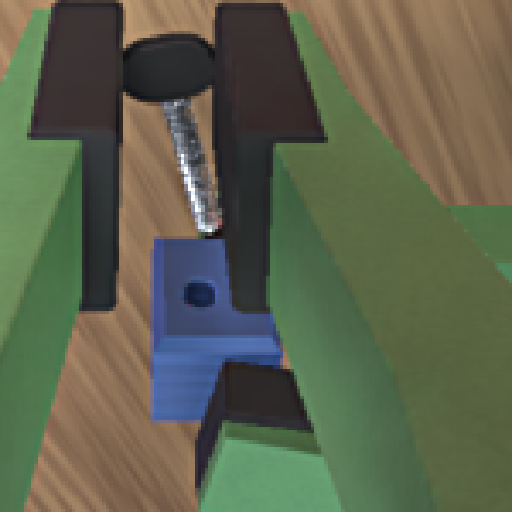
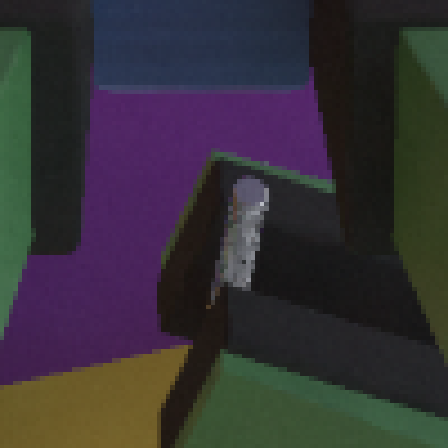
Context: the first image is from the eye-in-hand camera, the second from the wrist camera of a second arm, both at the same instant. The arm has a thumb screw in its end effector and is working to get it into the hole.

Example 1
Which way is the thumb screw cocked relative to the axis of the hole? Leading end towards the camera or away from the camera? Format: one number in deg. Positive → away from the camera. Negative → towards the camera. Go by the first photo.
-5.2
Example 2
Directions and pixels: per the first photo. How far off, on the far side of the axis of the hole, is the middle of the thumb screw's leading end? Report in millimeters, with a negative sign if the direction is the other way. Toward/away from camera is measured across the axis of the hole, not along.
-4.7
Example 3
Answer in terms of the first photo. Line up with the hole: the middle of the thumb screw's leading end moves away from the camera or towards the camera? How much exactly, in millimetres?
4.7 mm away
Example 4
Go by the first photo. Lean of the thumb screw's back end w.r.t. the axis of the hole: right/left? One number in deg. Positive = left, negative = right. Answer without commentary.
14.3
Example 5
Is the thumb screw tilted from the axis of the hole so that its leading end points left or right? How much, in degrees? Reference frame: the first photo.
14.3° right
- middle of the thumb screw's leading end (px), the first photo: (208, 221)
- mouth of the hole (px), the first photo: (199, 292)
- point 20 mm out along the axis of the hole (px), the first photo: (204, 196)
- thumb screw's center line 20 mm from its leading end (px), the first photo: (177, 106)
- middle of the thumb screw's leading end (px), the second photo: (251, 191)
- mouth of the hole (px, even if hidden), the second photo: (210, 32)
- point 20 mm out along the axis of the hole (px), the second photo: (207, 189)
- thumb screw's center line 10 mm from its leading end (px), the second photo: (238, 248)
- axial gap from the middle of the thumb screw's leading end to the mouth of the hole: 20.1 mm
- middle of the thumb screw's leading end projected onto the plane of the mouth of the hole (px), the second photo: (254, 34)
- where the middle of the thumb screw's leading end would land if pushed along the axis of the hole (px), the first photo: (202, 318)
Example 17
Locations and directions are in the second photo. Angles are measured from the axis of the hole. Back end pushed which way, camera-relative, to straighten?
Toward the camera.
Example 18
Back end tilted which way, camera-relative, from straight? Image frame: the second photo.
Away from the camera.
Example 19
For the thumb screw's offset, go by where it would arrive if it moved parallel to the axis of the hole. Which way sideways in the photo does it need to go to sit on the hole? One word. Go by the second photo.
left
